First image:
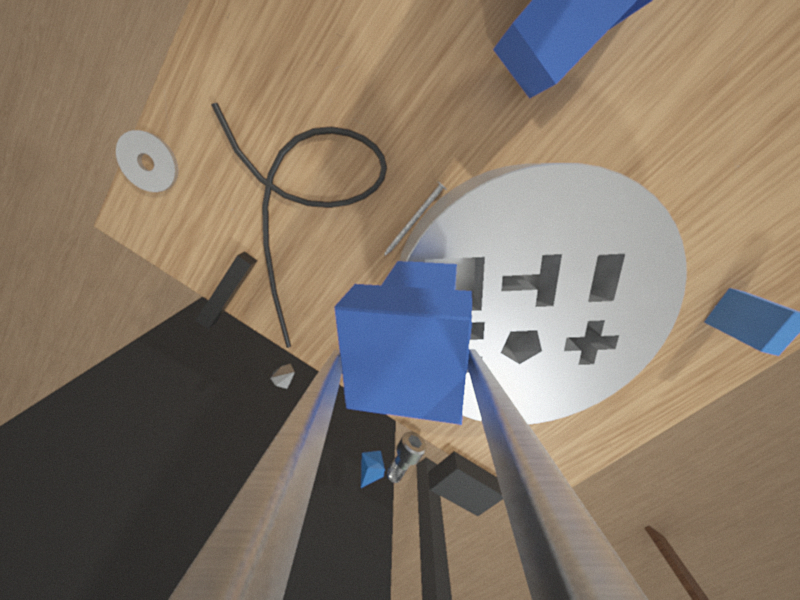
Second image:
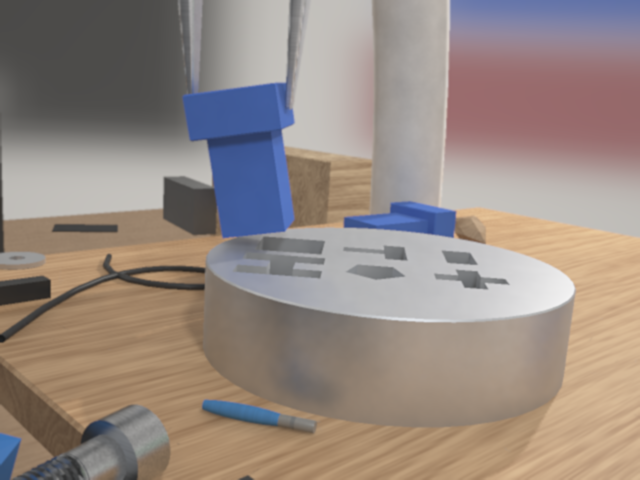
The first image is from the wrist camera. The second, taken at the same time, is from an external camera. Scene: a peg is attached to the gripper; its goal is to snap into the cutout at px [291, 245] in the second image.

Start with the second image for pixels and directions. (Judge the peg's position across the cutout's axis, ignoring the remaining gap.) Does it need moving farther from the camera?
No.

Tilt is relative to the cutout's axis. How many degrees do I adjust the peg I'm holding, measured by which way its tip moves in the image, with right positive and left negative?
-11°

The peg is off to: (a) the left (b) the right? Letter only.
a

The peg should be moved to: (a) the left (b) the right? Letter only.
b
